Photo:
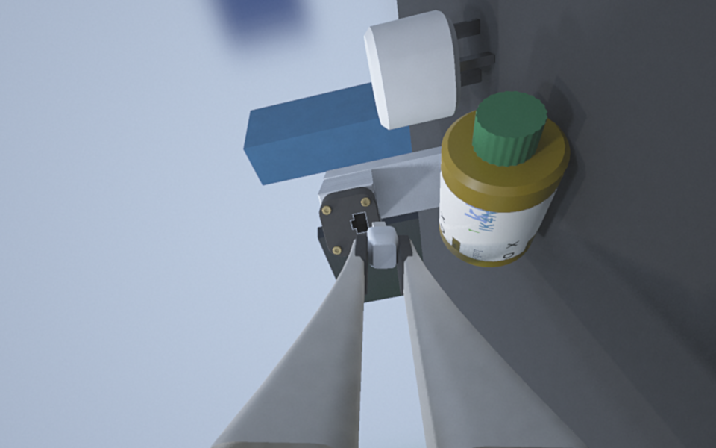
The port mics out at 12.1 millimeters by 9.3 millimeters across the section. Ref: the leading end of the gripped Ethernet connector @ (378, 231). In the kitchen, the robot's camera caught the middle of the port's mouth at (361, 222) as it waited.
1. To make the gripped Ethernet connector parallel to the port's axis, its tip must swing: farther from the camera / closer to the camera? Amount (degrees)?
0.6 degrees closer

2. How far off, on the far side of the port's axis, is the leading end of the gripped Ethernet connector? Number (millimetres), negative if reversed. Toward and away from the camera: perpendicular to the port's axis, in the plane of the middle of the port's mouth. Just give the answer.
-0.2

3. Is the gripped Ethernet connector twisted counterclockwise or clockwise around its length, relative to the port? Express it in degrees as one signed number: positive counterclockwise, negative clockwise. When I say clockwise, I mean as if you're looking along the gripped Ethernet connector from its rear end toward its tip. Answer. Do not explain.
-11.1

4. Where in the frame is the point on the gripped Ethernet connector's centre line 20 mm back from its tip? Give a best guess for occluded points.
(382, 245)

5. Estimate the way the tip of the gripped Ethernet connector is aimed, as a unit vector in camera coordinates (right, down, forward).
[-0.03, -0.32, 0.95]

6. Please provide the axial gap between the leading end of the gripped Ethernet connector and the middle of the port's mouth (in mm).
16.9

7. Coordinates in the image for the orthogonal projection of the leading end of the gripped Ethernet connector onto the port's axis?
(361, 233)

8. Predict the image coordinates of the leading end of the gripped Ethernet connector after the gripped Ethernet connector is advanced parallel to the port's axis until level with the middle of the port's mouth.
(377, 221)

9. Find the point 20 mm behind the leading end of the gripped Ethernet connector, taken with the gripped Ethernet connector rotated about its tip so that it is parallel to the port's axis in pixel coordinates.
(380, 246)
